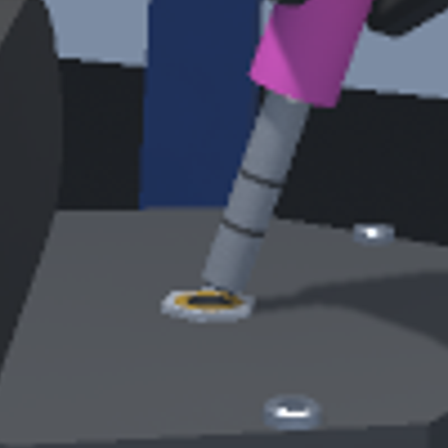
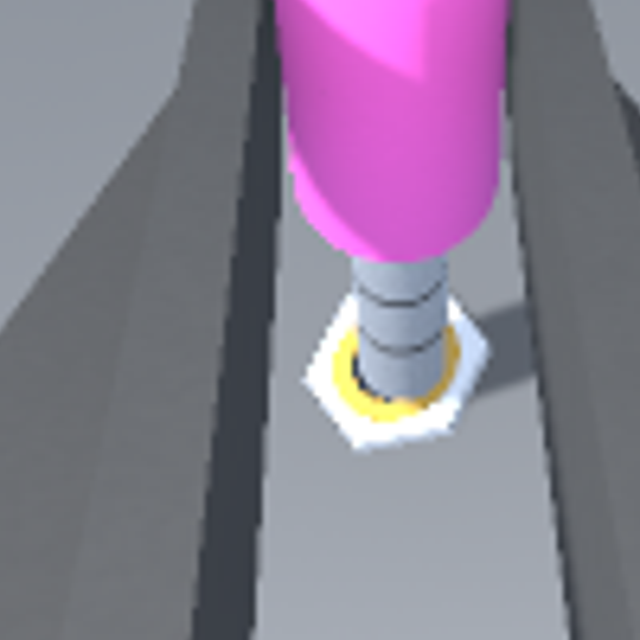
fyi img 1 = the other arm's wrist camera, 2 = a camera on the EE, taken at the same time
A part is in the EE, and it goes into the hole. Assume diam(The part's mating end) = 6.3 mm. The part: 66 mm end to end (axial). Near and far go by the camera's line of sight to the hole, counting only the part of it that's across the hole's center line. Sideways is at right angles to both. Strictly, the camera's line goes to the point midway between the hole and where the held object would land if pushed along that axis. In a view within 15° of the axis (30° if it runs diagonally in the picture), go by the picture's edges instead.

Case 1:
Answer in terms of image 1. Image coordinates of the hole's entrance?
x=209, y=301
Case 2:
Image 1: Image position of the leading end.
x=221, y=288
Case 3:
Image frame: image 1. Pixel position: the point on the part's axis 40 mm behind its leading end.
x=316, y=23
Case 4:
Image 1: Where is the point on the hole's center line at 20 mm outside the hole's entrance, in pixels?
x=216, y=161
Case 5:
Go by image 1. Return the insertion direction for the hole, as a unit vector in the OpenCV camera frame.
[-0.05, 1.00, 0.05]
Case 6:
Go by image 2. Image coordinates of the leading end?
x=402, y=364
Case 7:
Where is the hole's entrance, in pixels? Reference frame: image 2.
x=395, y=360
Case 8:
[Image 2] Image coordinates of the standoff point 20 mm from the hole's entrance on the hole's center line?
x=312, y=216
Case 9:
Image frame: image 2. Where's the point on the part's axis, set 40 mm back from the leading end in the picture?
x=393, y=86
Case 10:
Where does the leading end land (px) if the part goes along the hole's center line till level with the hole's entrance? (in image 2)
x=411, y=379
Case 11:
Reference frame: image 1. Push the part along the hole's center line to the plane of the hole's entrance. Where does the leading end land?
x=220, y=304
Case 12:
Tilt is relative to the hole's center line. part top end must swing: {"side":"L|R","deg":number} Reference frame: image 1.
{"side":"L","deg":16}
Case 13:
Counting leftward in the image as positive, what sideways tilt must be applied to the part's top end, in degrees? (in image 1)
16°
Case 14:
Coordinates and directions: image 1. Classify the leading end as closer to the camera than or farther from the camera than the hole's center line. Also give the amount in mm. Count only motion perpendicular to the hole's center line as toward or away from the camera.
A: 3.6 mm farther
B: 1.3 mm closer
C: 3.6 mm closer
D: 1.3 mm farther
B
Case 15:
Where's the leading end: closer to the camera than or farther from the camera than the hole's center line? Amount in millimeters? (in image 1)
closer, 1.3 mm
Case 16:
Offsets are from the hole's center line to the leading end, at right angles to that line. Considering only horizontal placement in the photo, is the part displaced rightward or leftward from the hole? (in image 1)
It's displaced rightward.
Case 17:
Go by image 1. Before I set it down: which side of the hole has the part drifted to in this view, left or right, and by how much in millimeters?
Right, 1.6 millimeters
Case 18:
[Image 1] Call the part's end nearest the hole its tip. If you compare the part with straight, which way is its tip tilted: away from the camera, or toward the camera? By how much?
Away from the camera, 2 degrees
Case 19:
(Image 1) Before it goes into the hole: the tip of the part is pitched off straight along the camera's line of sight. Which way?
Away from the lens
